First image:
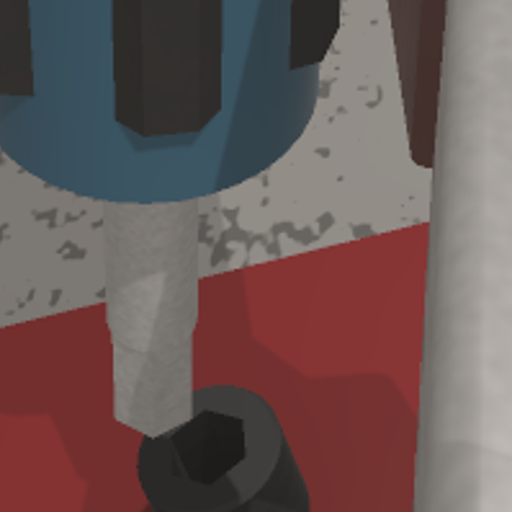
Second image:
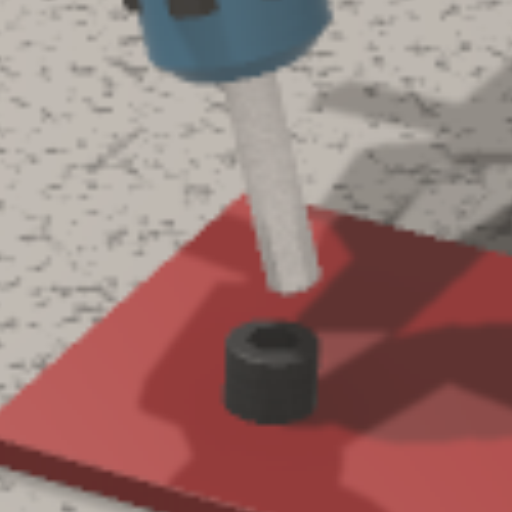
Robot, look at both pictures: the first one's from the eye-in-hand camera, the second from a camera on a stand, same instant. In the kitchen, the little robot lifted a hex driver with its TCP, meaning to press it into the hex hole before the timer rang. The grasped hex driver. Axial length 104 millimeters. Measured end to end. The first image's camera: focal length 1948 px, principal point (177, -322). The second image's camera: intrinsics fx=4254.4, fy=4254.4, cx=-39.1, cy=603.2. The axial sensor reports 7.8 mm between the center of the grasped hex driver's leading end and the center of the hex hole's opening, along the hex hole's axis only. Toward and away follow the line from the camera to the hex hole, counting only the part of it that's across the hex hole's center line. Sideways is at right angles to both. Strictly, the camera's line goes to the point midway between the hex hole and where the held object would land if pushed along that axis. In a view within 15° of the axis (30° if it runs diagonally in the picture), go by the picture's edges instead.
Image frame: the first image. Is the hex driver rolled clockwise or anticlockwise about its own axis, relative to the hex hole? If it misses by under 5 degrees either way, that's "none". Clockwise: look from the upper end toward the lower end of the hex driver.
none
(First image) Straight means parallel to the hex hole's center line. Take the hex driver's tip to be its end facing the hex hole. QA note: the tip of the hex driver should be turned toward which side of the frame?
Right
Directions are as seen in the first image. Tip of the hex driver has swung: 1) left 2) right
1
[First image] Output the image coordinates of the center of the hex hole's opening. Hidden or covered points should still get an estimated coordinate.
(207, 446)
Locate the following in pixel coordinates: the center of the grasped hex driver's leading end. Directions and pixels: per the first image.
(153, 404)
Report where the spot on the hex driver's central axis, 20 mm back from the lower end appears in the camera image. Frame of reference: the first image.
(150, 218)
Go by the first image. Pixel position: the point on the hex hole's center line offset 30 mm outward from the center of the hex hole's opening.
(88, 188)
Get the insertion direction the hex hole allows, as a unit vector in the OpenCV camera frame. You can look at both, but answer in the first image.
[0.29, 0.81, 0.50]
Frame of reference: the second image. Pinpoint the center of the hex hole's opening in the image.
(273, 339)
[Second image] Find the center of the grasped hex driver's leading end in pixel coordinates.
(295, 285)
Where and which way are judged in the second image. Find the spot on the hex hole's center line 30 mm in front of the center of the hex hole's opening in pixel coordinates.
(286, 126)
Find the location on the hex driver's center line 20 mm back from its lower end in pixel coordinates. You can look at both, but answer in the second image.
(262, 138)
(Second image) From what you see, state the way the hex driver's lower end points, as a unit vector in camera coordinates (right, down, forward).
[0.24, 0.89, 0.39]
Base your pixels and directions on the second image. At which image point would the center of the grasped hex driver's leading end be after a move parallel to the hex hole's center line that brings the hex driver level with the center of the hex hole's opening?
(292, 339)
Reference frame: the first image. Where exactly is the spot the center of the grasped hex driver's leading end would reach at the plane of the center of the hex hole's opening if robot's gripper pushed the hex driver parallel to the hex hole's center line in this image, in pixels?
(183, 465)
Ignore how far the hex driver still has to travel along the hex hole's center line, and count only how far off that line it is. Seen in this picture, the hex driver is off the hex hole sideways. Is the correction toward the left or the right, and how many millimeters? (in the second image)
Toward the left, 2.4 mm
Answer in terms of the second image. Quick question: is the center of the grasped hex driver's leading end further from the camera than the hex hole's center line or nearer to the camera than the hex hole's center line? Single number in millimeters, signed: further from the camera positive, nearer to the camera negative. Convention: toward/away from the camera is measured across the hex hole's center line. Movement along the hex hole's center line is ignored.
+0.3
